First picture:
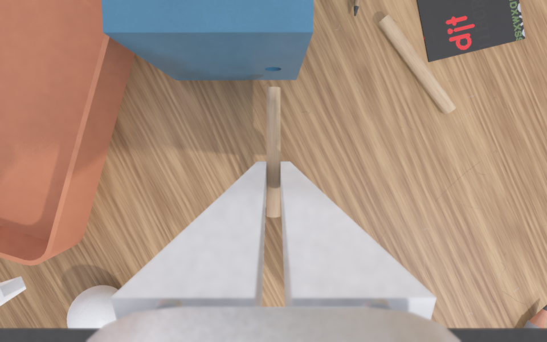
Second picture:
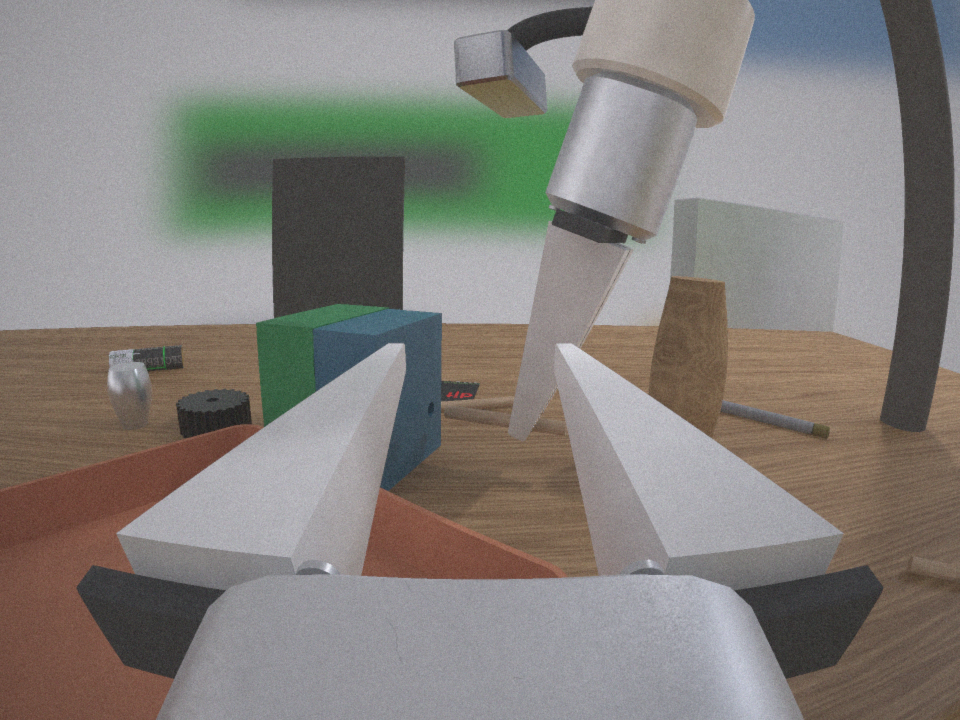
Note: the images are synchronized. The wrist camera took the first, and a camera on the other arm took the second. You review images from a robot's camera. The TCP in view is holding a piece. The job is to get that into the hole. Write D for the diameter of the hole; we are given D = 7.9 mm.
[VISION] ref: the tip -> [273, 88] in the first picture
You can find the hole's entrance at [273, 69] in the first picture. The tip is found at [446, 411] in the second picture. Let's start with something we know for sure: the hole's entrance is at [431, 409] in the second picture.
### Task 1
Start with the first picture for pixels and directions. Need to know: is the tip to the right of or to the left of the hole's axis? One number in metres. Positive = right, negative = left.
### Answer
0.0002
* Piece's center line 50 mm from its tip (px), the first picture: [273, 191]
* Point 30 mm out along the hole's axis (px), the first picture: [273, 132]
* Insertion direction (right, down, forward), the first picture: [0.00, -1.00, -0.09]
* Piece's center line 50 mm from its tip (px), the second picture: [541, 425]
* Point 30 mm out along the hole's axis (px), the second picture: [485, 417]
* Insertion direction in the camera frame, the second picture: [-0.94, -0.11, 0.32]
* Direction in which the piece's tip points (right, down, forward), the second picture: [-0.94, -0.11, 0.32]
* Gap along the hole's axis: 0.0088 m
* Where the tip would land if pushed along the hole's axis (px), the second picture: [431, 409]
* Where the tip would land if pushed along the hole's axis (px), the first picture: [273, 69]

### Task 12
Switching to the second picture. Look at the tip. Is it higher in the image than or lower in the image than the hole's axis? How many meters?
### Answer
Higher, 0.0002 m

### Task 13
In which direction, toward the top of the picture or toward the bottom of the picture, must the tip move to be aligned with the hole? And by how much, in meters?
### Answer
Down, 0.0002 m
